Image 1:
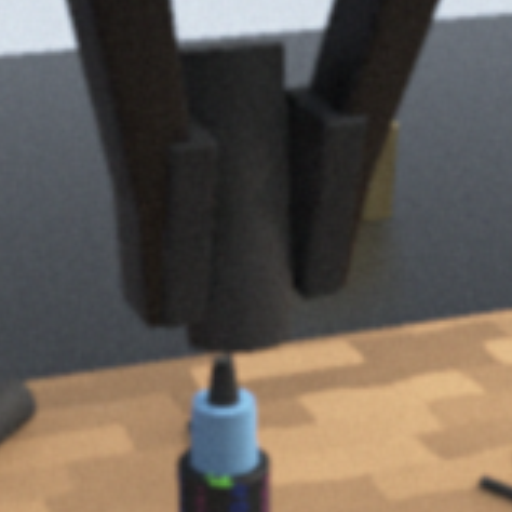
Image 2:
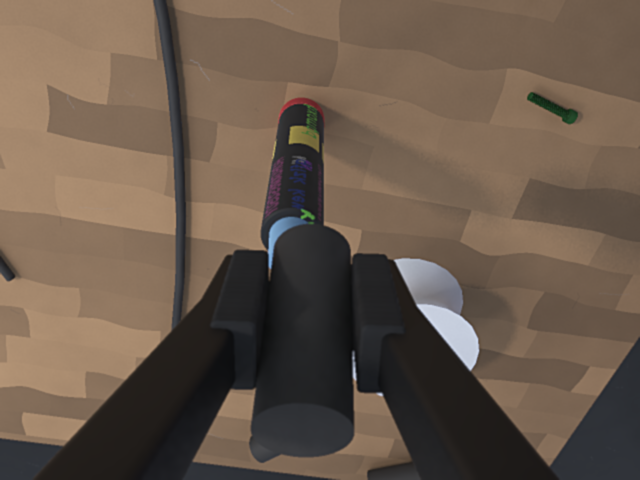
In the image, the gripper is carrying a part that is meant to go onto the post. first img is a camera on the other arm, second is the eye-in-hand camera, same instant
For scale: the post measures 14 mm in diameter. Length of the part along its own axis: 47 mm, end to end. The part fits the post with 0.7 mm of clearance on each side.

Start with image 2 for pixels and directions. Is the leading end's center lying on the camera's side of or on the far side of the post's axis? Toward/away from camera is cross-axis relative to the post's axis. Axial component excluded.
Camera's side

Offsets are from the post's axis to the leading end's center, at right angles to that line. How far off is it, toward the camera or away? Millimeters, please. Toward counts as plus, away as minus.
+19 mm

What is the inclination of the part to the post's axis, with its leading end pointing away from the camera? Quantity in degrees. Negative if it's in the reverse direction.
-8

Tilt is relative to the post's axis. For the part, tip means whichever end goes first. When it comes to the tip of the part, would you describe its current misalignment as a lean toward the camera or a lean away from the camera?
Toward

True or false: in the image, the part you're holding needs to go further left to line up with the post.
True

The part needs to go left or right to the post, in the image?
Left
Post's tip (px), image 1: [223, 359]
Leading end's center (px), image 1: [239, 339]
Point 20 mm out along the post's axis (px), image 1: [222, 258]
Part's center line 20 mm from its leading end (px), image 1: [234, 222]
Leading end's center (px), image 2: [312, 252]
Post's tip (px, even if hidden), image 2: [288, 281]
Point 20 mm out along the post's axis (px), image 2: [284, 331]
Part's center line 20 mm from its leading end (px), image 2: [308, 316]
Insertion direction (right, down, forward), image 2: [0.00, -0.56, 0.83]
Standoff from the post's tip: 12 mm
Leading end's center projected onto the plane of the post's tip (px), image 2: [312, 225]
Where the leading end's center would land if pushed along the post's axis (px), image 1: [239, 401]
